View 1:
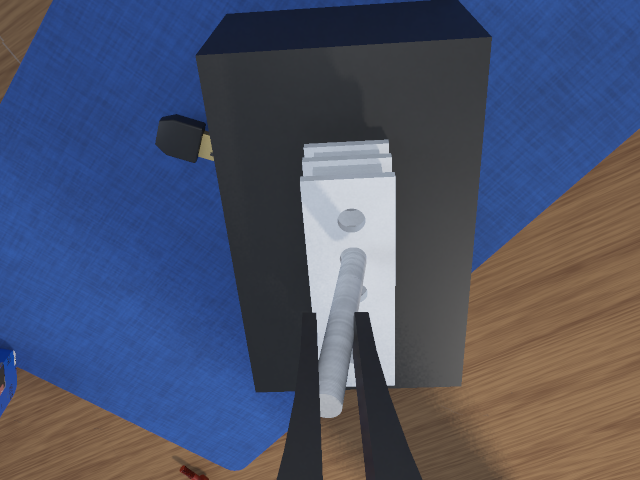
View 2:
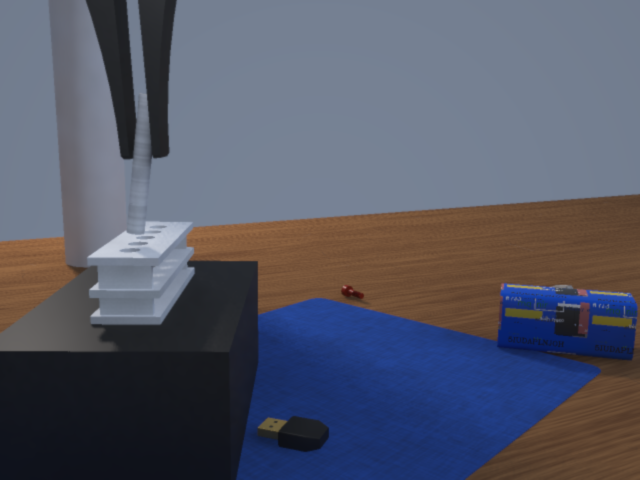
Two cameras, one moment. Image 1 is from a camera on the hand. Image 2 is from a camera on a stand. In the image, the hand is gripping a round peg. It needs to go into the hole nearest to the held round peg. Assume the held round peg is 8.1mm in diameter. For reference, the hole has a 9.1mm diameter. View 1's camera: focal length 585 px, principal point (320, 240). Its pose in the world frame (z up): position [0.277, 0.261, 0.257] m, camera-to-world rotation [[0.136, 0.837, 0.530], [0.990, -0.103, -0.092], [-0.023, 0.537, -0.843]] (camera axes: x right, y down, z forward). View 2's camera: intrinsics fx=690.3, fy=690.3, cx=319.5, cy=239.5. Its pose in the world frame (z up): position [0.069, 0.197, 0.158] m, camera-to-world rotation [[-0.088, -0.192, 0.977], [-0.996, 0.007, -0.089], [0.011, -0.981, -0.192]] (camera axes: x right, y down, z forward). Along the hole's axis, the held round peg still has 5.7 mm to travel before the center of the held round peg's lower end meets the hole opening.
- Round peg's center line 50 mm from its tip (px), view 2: (145, 123)
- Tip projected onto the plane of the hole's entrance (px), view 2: (135, 244)
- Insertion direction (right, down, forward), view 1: [0.02, -0.54, 0.84]
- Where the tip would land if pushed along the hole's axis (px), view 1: (353, 251)
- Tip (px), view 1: (354, 261)
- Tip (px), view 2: (135, 232)
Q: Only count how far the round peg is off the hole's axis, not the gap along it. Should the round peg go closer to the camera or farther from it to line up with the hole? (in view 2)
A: Farther
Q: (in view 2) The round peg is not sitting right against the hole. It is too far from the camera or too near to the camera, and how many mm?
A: Too near to the camera, by 2.7 mm.
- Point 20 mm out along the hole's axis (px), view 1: (354, 295)
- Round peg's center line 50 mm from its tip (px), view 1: (332, 369)
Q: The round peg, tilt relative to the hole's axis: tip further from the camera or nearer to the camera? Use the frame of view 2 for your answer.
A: Further
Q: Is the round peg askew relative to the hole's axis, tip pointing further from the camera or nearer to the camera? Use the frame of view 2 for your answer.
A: Further
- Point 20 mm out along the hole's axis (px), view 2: (136, 200)
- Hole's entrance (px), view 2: (138, 243)
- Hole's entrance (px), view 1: (353, 258)
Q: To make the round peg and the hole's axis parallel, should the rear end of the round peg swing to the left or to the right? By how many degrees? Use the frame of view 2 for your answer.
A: Left, 7.3 degrees
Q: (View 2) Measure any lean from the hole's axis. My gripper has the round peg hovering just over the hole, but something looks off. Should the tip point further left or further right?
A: Further right.
